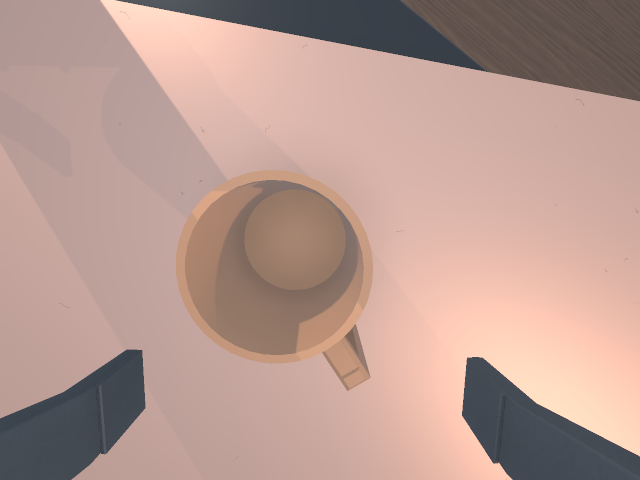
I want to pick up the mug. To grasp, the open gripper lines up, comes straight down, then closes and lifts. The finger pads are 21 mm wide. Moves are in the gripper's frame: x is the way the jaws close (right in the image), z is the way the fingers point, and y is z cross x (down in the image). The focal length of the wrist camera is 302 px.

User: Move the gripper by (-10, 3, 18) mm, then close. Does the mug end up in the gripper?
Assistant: No.
